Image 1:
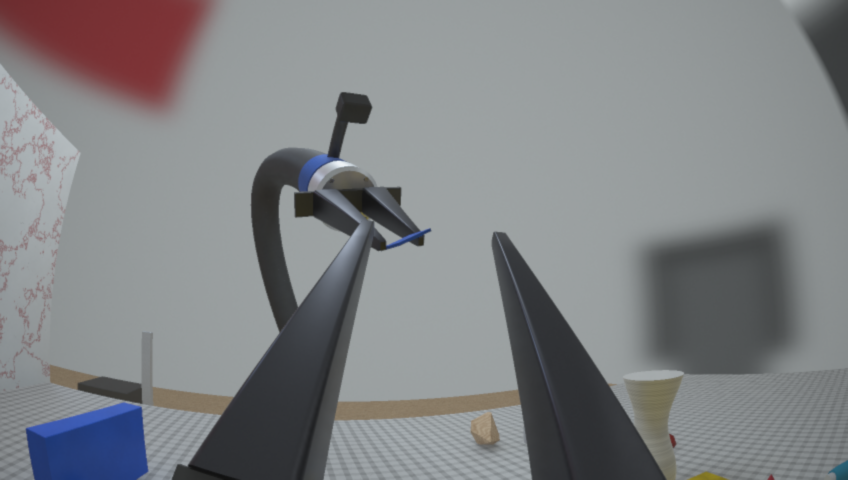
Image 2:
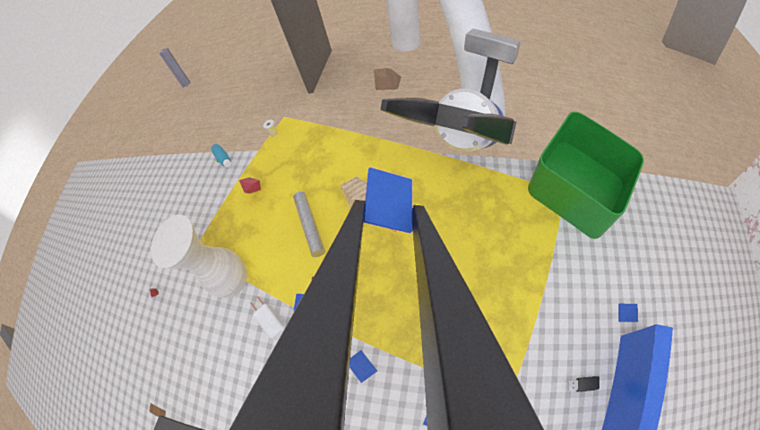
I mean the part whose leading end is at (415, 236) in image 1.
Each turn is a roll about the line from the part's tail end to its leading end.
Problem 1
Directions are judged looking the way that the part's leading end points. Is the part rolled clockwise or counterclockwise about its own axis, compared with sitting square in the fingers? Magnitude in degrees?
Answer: Clockwise, 16.8°
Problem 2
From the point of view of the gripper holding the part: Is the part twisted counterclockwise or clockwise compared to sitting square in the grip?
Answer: Clockwise
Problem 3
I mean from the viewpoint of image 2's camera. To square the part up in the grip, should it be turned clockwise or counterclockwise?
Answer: Counterclockwise
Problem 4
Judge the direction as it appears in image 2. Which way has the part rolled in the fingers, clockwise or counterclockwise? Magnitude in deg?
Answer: Clockwise, 16.8°
